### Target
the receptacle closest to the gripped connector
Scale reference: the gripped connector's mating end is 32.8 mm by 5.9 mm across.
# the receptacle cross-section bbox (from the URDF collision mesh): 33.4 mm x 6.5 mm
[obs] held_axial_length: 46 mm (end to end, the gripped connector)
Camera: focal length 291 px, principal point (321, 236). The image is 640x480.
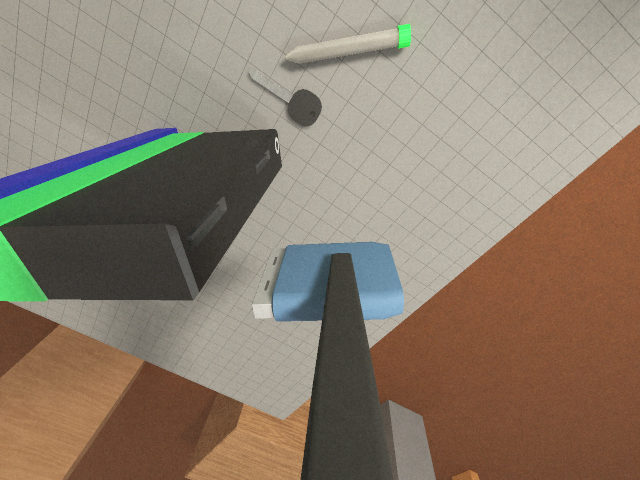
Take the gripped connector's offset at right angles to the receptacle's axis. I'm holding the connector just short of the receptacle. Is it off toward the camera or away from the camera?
It's off toward the camera.

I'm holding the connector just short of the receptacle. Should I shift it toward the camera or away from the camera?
I should shift it away from the camera.

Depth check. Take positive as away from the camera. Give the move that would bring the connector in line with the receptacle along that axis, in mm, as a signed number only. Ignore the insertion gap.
+2

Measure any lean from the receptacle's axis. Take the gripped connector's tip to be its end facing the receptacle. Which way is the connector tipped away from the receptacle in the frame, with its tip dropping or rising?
dropping

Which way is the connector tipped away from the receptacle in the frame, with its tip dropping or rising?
dropping

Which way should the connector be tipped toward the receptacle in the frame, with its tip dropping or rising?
rising

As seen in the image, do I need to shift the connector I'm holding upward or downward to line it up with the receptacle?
upward

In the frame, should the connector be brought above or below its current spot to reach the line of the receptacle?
Above

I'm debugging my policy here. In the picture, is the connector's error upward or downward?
Downward
